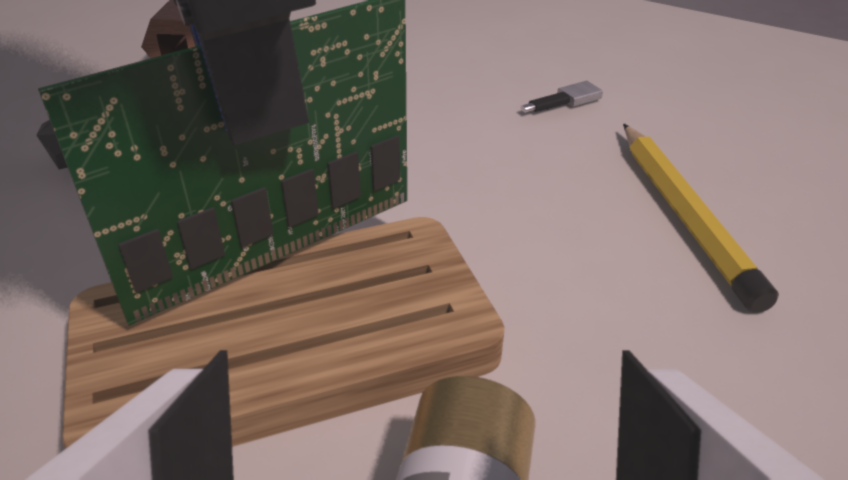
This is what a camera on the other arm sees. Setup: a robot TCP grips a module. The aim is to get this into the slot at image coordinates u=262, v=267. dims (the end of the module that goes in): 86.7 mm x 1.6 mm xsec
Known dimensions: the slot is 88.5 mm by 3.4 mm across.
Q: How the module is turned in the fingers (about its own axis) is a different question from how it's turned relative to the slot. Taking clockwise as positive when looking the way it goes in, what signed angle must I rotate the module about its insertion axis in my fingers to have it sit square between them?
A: 12°

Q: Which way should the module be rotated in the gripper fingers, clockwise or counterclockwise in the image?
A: Clockwise

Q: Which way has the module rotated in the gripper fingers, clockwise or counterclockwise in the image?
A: Counterclockwise

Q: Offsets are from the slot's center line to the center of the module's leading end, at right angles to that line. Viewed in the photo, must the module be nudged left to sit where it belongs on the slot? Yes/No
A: Yes

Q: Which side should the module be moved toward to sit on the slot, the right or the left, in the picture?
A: left

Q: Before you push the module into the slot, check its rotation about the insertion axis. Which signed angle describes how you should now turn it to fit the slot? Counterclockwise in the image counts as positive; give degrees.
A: -18°

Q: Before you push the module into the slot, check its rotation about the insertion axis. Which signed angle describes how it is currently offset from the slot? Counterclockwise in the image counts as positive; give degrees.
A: +18°
